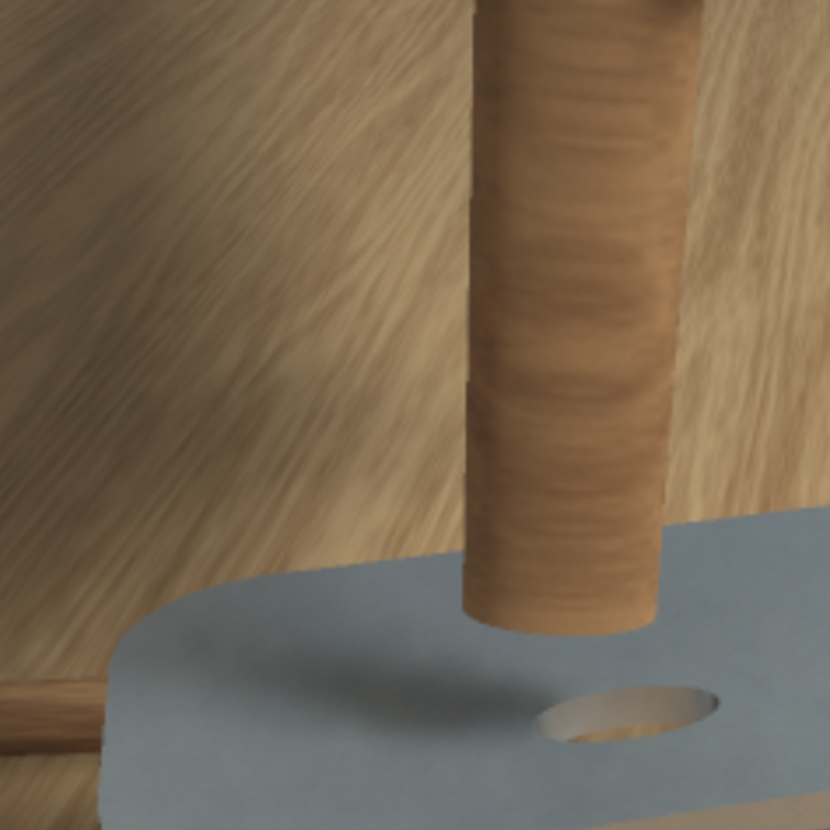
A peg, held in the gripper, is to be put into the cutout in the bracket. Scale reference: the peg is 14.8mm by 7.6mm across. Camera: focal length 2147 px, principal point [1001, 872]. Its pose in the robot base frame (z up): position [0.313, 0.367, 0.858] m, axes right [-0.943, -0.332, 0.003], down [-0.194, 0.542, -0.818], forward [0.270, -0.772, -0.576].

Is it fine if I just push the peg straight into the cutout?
Not yet. Tilt the peg's top 9 degrees left and 2 degrees away from the camera, pivoting on its tip. Roll it 3 degrees counterclockwise, as seen from its top. Shift the peg 4.2 mm right and 2.2 mm away from the camera. Then guide it straight in.

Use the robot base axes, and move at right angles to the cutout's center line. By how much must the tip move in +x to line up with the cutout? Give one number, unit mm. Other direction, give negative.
-2.4

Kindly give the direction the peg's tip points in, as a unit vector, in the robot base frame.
[0.15, 0.05, -0.99]

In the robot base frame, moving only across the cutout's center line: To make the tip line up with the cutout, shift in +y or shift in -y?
-y

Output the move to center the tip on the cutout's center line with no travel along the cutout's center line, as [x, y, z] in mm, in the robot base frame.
[-2.4, -4.1, 0.0]

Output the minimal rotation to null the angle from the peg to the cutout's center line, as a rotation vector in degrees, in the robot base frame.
[-3, 9, 0]
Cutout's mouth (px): [626, 713]
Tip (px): [560, 611]
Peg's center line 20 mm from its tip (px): [572, 369]
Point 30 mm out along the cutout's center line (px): [586, 362]
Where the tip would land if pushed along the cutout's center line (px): [576, 732]
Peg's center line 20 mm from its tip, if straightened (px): [528, 365]
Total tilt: 9 degrees
